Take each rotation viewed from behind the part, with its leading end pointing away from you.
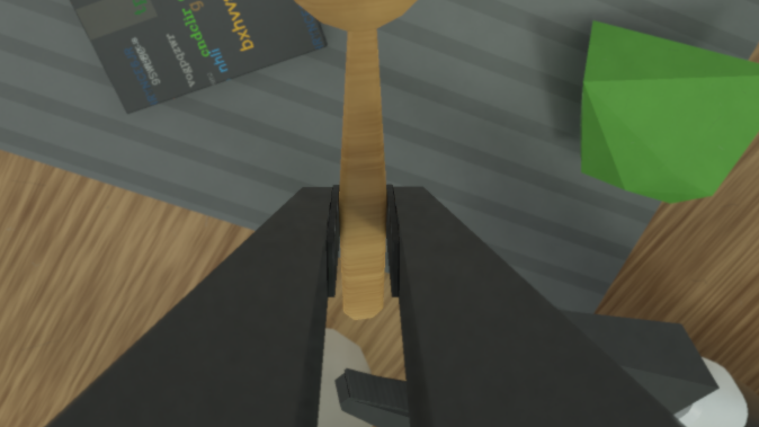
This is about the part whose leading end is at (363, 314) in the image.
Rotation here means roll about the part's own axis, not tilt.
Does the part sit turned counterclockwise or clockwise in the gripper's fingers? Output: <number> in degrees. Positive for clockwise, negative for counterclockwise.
-8

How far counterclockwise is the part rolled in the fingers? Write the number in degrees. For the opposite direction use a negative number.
8
